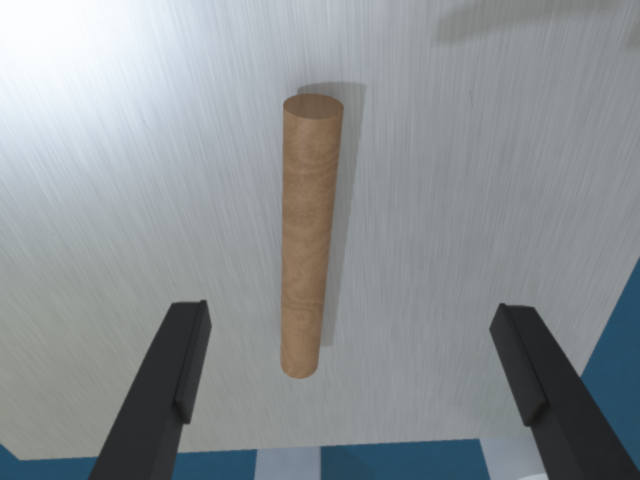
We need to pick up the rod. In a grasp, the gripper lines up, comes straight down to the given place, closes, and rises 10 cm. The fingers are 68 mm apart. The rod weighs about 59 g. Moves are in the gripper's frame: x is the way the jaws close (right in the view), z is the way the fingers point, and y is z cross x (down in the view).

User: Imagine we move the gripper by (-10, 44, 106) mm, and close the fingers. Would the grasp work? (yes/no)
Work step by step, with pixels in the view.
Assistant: Open fingertips: (241, 204) and (383, 206)
Their height above the table: 21 mm
Way in: clear.
The fingers overlap it by 5 mm from their tips.
They meet a corner or a slope.
That's too steep for friction to hold.
Answer: no
